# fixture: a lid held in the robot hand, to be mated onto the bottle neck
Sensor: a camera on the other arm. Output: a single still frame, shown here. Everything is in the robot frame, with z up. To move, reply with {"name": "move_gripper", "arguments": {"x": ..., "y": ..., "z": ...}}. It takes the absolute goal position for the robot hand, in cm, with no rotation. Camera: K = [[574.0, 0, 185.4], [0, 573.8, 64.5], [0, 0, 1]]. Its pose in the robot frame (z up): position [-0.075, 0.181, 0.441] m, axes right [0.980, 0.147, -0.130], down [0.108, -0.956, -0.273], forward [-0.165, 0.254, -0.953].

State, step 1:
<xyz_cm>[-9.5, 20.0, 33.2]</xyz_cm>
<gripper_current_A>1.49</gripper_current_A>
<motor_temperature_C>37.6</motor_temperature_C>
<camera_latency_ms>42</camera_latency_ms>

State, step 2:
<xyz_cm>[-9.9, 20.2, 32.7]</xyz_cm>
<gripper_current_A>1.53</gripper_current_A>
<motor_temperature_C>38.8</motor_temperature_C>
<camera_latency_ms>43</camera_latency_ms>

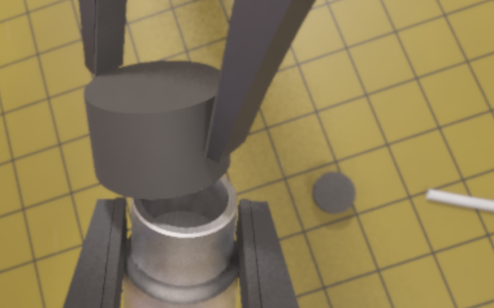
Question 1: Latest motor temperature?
38.8 C
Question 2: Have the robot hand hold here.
{"name": "move_gripper", "arguments": {"x": -9.9, "y": 20.2, "z": 32.7}}
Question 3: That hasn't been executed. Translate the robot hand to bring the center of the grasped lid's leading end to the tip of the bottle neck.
{"name": "move_gripper", "arguments": {"x": -9.4, "y": 19.6, "z": 32.6}}
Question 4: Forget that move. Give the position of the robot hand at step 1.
[-9.5, 20.0, 33.2]
